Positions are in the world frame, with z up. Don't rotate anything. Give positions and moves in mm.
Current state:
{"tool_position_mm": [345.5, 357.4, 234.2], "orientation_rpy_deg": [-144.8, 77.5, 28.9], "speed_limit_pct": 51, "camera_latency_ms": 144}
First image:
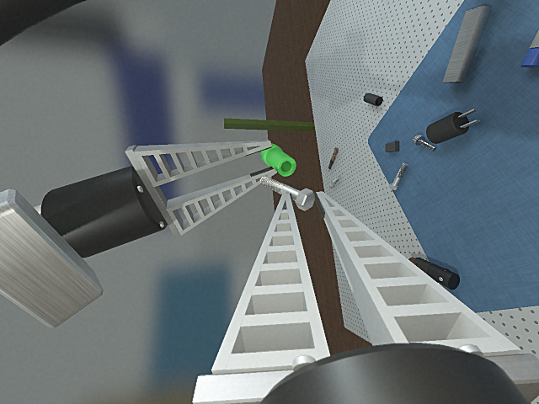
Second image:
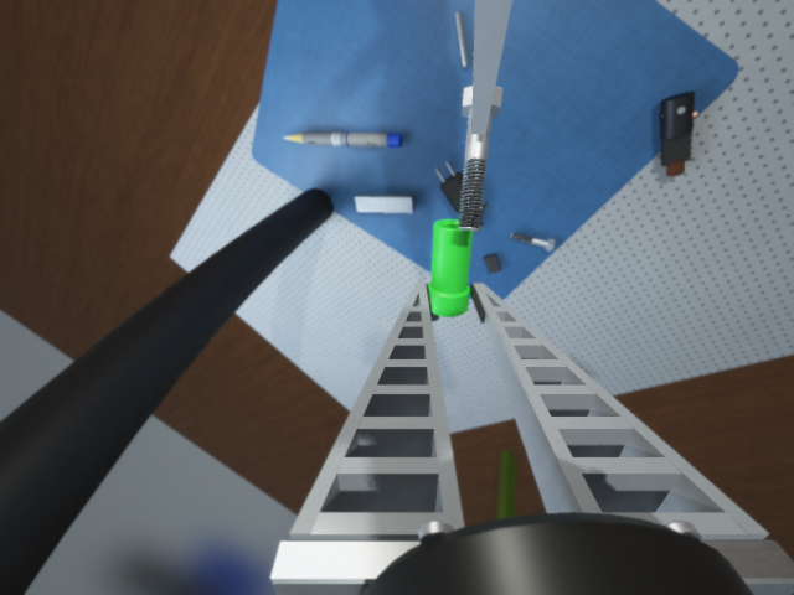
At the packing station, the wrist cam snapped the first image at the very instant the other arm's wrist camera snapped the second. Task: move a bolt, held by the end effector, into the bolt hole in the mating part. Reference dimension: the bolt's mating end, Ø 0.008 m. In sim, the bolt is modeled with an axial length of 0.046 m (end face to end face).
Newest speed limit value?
51%
